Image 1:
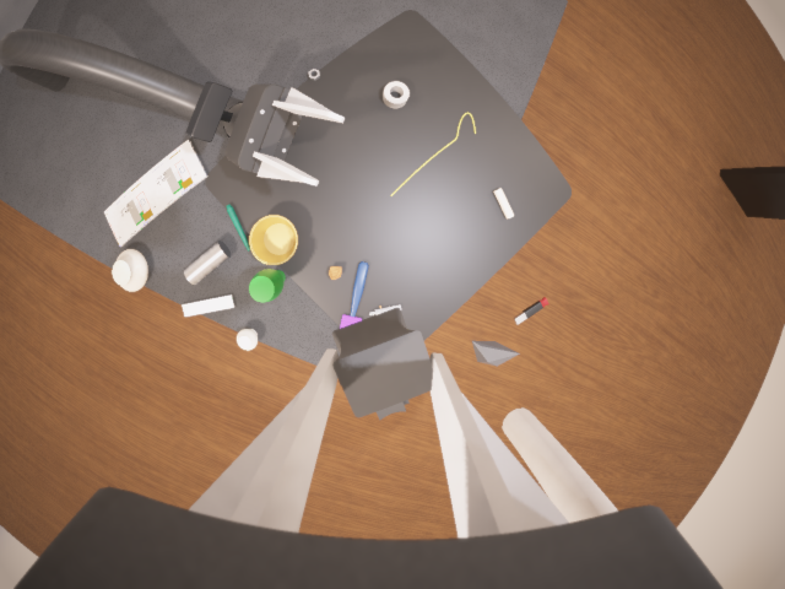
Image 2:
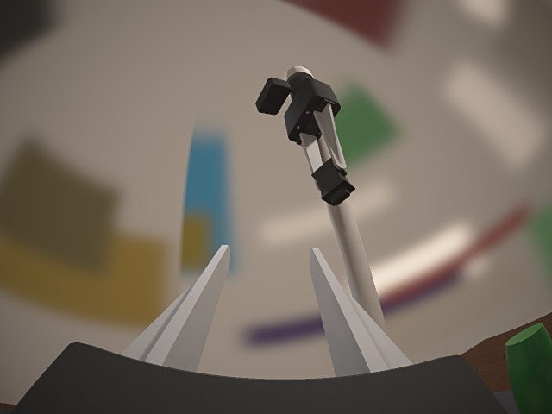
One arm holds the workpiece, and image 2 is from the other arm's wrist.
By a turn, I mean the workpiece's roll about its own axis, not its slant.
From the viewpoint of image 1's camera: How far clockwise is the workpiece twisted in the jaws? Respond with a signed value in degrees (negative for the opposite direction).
-21
